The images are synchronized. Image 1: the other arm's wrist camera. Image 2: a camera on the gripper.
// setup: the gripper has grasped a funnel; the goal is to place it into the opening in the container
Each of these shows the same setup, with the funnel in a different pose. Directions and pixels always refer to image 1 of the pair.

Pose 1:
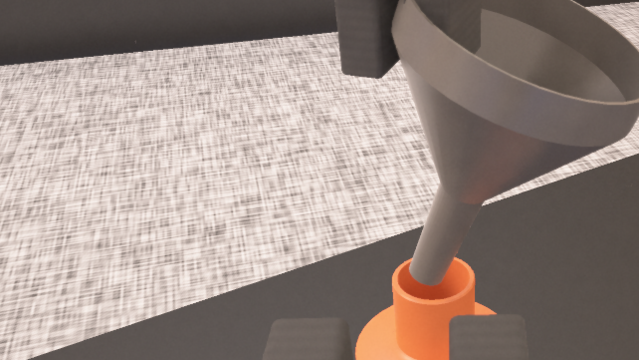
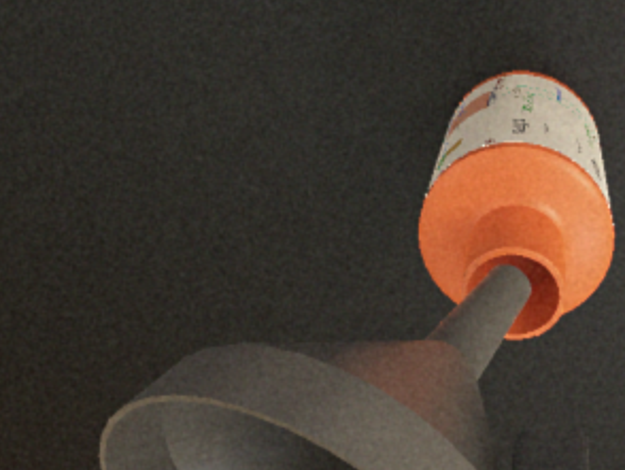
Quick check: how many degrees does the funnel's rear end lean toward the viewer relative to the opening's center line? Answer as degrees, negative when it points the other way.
5.6
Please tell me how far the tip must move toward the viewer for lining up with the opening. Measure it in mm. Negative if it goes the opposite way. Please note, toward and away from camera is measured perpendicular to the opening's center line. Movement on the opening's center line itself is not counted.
-6
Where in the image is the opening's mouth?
(433, 277)
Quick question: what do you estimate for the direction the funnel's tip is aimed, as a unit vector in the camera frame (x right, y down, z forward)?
[-0.36, 0.73, 0.59]
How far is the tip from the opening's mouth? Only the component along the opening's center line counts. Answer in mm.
6 mm

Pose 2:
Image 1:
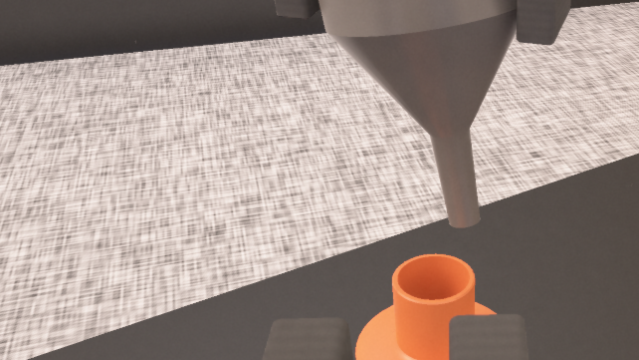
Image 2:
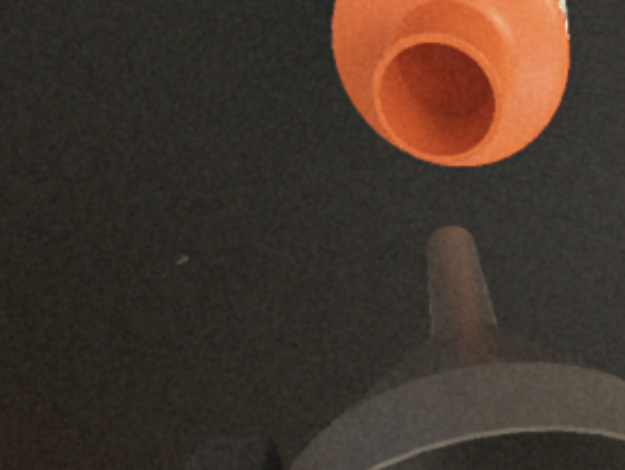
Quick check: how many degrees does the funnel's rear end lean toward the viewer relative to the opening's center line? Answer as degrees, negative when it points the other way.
-8.4
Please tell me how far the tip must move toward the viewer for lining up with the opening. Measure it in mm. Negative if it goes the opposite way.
27
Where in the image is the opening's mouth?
(433, 277)
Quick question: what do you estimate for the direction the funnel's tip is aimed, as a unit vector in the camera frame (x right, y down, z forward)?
[0.14, 0.88, 0.45]
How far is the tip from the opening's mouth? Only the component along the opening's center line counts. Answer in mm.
1 mm

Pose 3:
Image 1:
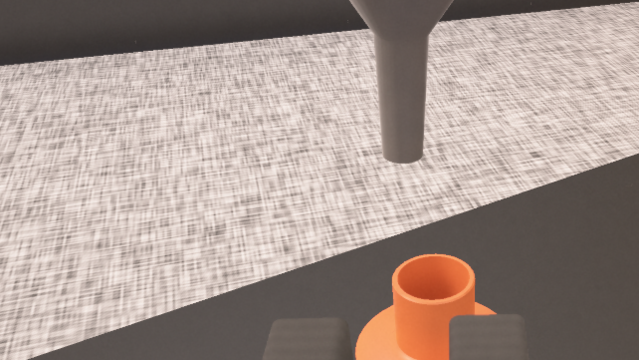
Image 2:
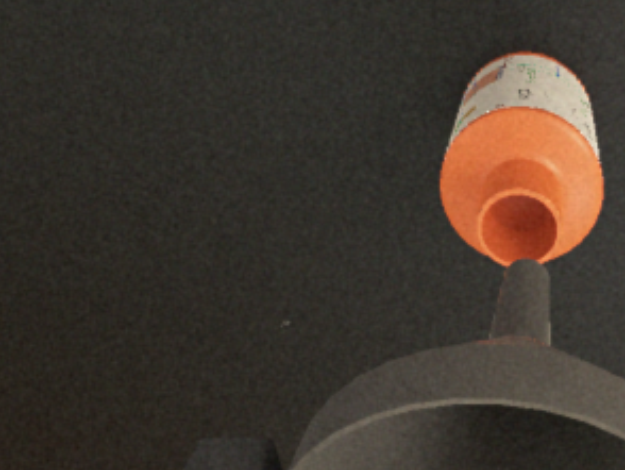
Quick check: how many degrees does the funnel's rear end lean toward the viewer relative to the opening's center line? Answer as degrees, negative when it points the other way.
-0.1
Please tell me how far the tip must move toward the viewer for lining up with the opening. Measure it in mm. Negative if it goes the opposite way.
-8
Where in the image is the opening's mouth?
(433, 277)
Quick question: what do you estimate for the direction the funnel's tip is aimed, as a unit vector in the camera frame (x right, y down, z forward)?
[-0.05, 0.82, 0.57]
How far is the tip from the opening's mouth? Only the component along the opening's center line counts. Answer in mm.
44 mm

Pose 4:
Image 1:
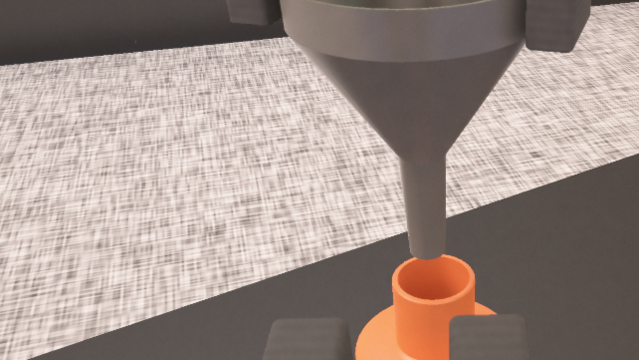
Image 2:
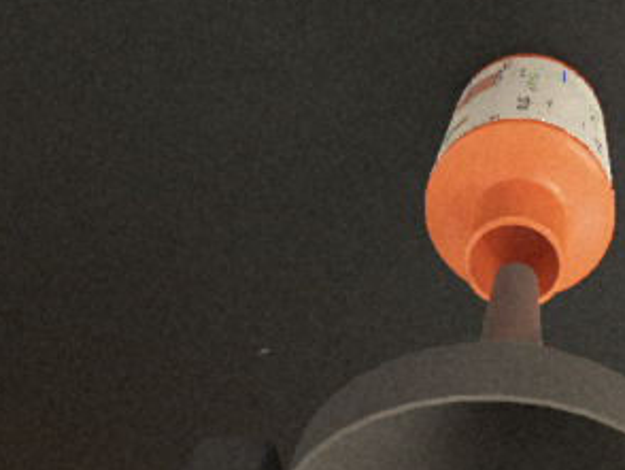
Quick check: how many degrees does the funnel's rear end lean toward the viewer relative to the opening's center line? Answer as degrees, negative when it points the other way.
-0.4
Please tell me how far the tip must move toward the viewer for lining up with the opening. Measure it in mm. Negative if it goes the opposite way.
-1
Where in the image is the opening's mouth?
(433, 277)
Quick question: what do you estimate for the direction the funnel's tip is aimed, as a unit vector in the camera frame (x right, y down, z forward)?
[0.01, 0.82, 0.57]
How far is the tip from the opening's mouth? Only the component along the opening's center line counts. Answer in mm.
10 mm

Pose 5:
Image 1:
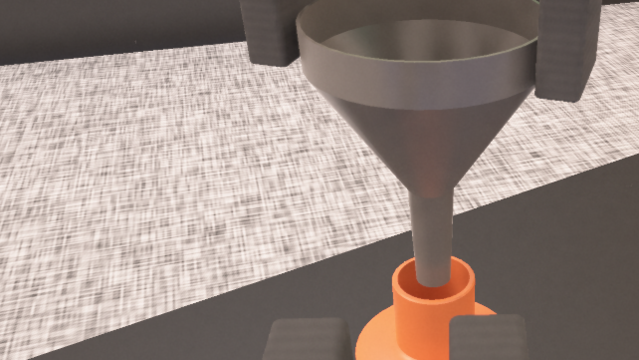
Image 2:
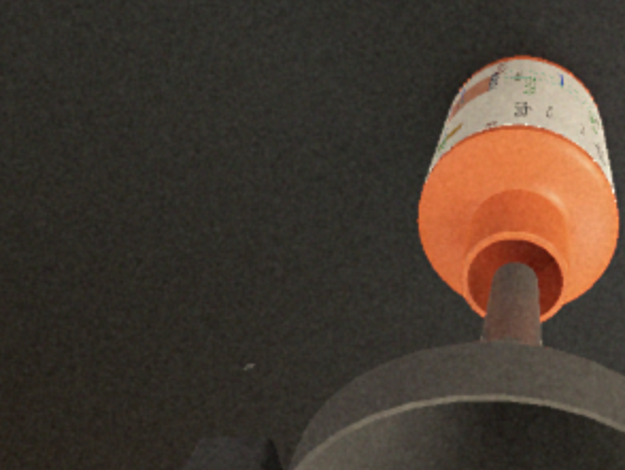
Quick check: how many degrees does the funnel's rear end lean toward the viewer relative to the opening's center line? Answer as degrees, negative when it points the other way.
0.0
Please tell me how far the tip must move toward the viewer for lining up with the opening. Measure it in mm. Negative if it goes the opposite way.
0
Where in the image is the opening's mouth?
(433, 277)
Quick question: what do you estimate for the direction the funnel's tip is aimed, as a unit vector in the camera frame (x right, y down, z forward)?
[-0.01, 0.82, 0.57]
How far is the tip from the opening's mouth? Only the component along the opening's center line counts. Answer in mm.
0 mm

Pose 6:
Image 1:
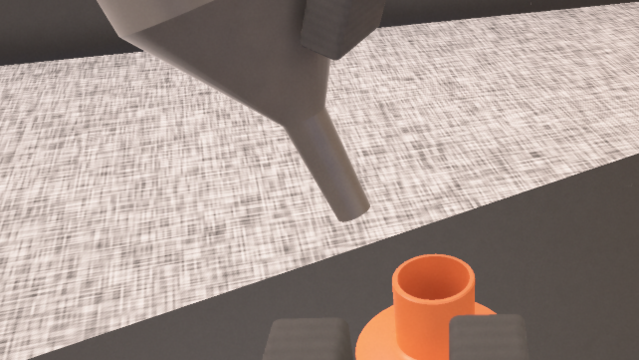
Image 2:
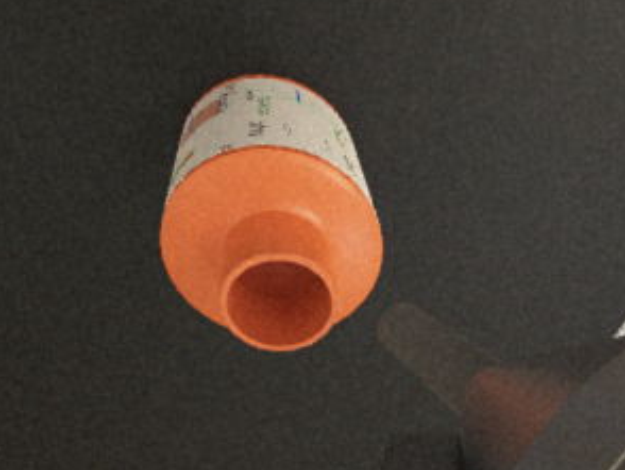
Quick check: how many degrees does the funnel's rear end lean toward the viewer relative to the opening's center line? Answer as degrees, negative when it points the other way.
-8.9
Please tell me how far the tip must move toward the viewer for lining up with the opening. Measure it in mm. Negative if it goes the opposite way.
7
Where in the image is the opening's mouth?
(433, 277)
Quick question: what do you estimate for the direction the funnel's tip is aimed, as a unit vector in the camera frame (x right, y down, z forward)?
[0.36, 0.81, 0.45]
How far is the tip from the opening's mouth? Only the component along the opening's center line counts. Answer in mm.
19 mm
